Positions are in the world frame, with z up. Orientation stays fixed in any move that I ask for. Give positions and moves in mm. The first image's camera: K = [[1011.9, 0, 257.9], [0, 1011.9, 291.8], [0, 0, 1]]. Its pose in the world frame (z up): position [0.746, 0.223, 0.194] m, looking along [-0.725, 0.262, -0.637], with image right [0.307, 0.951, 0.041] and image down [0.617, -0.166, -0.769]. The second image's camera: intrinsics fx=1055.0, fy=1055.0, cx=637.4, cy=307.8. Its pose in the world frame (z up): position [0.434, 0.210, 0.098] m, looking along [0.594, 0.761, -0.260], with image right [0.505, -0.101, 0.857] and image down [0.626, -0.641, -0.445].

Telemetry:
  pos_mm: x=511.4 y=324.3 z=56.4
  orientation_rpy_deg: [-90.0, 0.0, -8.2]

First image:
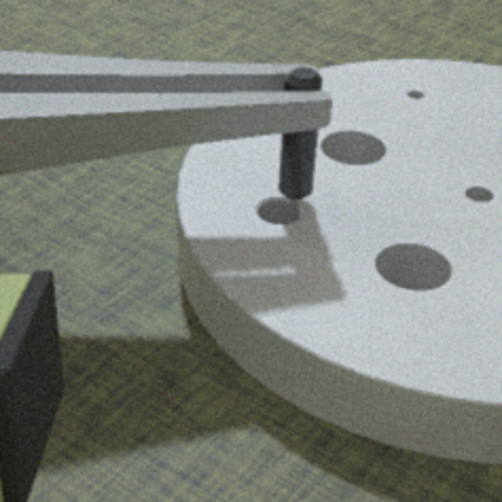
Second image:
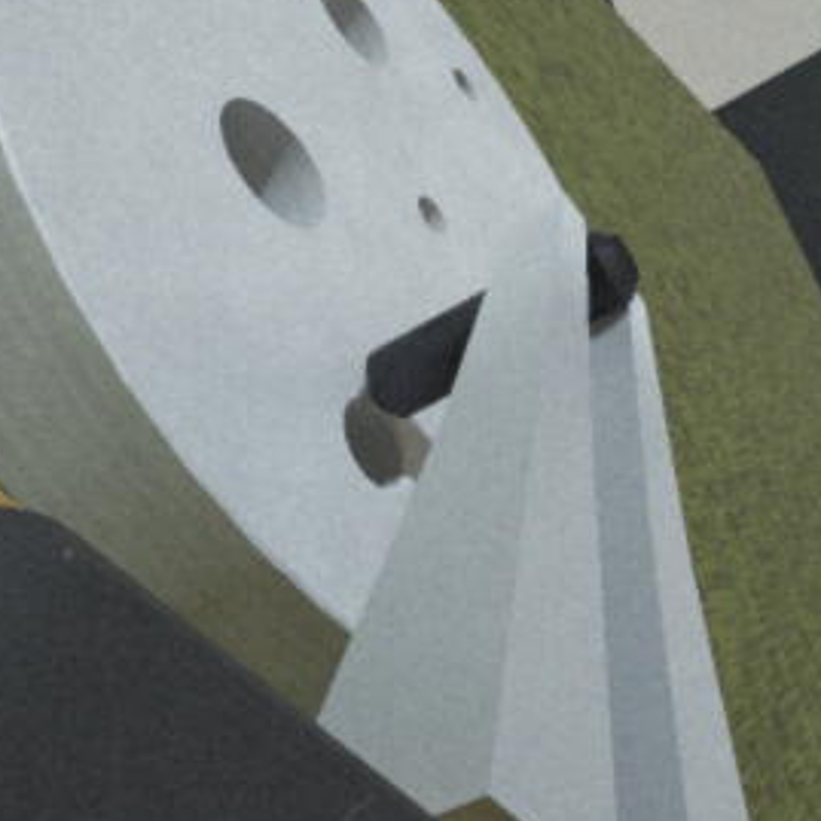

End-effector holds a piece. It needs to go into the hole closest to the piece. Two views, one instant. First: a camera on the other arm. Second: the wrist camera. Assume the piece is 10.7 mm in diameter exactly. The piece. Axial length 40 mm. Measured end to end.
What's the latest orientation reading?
[-90.0, 0.0, -8.2]
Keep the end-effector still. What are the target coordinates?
x=511.4 y=324.3 z=56.4
